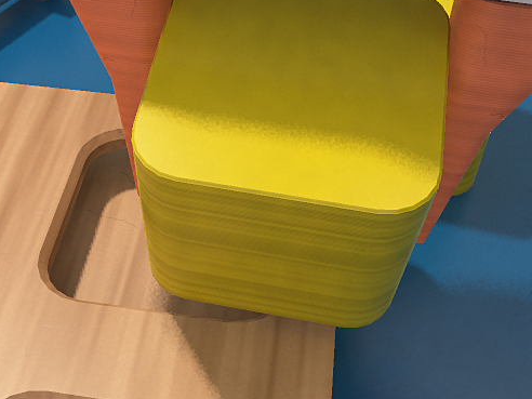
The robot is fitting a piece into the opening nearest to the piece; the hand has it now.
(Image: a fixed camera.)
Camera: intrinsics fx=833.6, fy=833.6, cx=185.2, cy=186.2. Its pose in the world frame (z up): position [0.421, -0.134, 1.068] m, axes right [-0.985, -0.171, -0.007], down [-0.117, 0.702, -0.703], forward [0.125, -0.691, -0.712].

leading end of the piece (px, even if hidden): (280, 208)
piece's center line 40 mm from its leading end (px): (293, 101)
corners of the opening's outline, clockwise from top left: (94, 129), (297, 151), (277, 322), (34, 288)
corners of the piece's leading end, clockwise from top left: (192, 103), (404, 135), (386, 334), (142, 289)
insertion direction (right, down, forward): [0.01, 0.70, 0.71]
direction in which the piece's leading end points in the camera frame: [0.03, 0.54, 0.84]
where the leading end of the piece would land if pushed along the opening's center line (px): (277, 233)
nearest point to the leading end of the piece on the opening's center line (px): (175, 190)
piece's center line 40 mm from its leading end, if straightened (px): (295, 72)
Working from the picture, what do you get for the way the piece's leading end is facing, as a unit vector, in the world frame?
[0.01, -0.20, -0.98]
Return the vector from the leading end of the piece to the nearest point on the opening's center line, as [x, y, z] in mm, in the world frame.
[25.6, -1.8, 0.0]
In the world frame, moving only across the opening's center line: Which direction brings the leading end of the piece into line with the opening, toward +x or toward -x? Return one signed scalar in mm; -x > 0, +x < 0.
-26
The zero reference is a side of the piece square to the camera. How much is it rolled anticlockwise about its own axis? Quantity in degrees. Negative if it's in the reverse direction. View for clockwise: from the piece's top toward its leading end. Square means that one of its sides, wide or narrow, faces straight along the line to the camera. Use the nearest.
-3
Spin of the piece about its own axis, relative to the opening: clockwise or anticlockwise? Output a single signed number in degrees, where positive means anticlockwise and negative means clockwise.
-2
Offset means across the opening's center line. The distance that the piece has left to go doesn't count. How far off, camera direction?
5 mm too close to the camera.
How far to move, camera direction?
5 mm away from the camera.
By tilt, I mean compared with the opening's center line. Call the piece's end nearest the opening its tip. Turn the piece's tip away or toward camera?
toward
